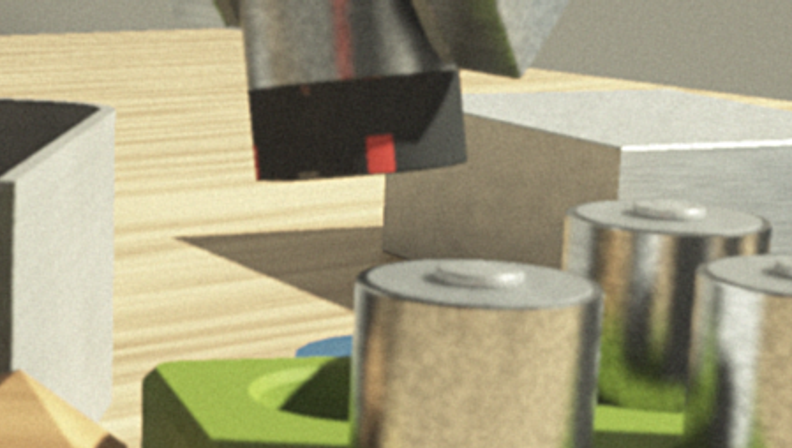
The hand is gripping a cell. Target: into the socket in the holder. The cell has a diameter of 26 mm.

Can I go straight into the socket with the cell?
Not yet. Tilt the cell's upper end 7 degrees to the right and 6 degrees toward the viewer, pivoting on its tip. Shift the cell 0.002 m to the right and 0.002 m toward the viewer. Then slide it straight in.
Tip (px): [361, 173]
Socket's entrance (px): [366, 393]
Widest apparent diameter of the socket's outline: 214 px
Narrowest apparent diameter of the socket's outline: 53 px
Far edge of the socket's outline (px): [366, 368]
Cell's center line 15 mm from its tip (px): [350, 49]
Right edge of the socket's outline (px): [473, 397]
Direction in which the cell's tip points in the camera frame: [0.09, 0.98, 0.15]
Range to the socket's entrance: 26.0 cm
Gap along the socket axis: 0.027 m
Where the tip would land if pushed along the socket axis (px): [352, 388]
